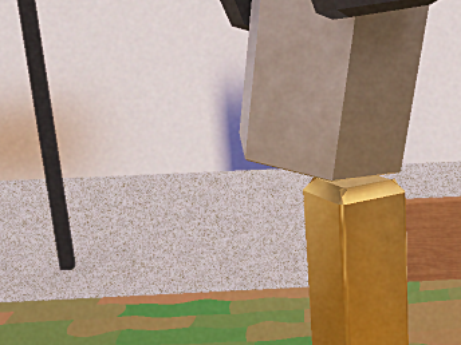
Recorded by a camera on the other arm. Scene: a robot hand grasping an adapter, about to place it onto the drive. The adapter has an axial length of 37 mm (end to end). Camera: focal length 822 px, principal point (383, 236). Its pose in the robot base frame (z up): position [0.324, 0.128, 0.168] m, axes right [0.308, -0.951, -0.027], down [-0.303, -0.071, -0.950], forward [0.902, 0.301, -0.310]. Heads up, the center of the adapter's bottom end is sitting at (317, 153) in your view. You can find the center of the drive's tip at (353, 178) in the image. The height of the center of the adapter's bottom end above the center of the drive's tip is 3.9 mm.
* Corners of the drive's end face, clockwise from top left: (309, 177), (362, 168), (398, 179), (342, 190)
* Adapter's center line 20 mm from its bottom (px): (334, 30)
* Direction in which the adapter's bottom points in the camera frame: [-0.15, 0.92, 0.36]
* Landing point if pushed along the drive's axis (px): (319, 176)
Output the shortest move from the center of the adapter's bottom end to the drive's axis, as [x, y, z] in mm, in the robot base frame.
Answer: [0.0, -6.0, 0.0]
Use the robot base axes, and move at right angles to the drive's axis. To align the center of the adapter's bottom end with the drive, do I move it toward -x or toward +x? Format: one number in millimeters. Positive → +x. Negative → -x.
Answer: 0.0
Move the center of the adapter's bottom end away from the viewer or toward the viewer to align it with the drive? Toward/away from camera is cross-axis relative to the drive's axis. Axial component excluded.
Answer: Toward
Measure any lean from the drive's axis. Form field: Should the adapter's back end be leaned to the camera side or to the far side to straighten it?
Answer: The back end should be leaned 4° to the far side.
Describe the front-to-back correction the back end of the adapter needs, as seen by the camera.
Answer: Leaning away from the camera
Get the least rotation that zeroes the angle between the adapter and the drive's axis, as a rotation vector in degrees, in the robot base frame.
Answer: [-11, 0, 0]
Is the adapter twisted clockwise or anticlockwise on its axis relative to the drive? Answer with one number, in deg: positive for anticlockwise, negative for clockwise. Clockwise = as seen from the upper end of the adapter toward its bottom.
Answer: 9
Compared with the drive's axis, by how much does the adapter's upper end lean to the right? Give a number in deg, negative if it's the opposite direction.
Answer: 10
